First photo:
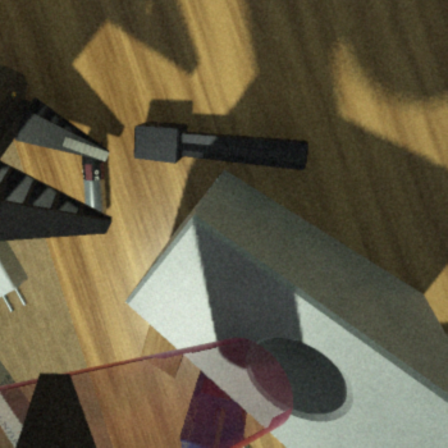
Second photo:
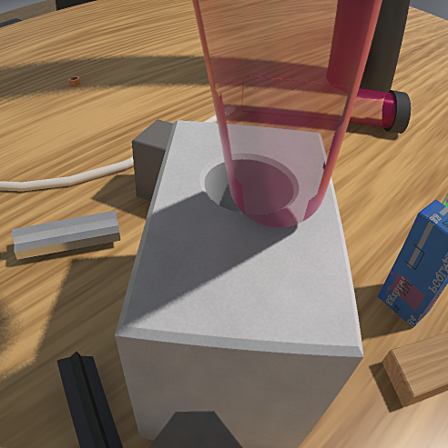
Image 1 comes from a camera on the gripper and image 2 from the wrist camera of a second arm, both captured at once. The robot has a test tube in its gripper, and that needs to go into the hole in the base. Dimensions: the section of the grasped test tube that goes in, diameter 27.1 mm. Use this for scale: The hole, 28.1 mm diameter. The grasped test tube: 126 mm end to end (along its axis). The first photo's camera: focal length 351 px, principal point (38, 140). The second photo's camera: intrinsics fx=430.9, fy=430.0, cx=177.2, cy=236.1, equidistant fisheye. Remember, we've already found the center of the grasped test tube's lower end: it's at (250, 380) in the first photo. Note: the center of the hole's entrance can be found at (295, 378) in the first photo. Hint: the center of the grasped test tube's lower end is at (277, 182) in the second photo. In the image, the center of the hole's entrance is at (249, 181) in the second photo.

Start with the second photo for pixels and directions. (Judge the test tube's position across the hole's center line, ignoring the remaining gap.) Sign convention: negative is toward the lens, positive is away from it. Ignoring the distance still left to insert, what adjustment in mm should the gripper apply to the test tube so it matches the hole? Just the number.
10

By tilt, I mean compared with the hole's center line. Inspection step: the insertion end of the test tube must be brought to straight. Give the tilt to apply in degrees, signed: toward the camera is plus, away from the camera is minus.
29°

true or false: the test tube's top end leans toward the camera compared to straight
true
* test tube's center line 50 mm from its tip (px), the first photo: (165, 411)
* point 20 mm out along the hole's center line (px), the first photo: (295, 424)
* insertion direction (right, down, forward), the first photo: [0.58, -0.17, 0.79]
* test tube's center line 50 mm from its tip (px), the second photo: (284, 65)
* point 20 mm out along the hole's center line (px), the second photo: (256, 125)
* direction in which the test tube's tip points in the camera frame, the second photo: [0.18, 0.30, 0.94]
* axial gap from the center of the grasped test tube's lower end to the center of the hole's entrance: 9 mm
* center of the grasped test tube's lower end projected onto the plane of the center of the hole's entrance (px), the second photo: (273, 206)
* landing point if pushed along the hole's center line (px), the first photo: (252, 363)

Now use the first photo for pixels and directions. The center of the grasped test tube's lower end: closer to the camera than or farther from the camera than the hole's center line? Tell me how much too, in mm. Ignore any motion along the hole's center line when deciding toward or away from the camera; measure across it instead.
0 mm

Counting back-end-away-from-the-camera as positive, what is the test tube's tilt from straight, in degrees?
-21 degrees

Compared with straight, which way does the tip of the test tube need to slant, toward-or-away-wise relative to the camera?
Toward the camera
